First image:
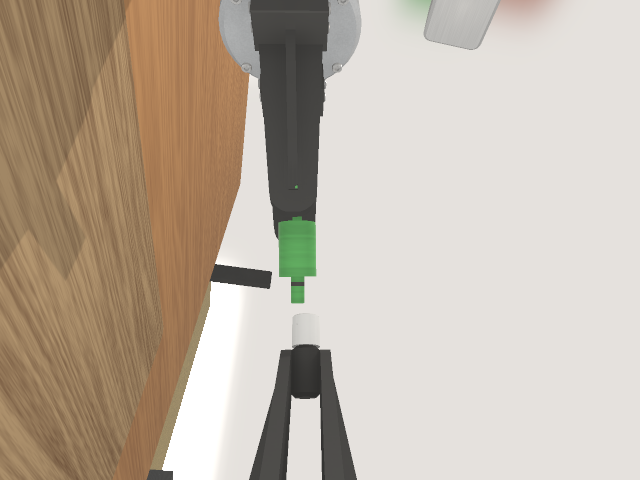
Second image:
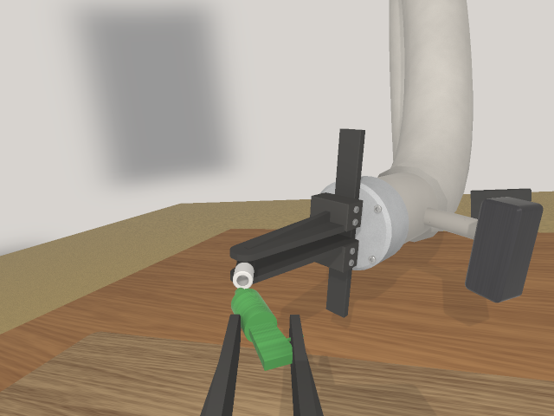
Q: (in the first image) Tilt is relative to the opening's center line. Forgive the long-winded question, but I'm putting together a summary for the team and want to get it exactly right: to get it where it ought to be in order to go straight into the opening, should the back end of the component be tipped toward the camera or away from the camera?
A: Away
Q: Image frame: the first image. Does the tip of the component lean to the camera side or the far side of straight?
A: It leans to the far side, by 21.5°.
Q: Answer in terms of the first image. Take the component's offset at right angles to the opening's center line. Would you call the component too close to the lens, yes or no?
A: No
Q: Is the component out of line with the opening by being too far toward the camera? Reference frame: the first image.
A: No
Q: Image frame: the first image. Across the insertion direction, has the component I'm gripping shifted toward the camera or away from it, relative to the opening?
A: It has shifted away from the camera.
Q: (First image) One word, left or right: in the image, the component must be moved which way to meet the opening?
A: right
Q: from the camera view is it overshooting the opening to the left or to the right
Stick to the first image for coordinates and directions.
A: to the left
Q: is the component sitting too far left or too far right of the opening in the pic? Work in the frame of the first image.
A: too far left
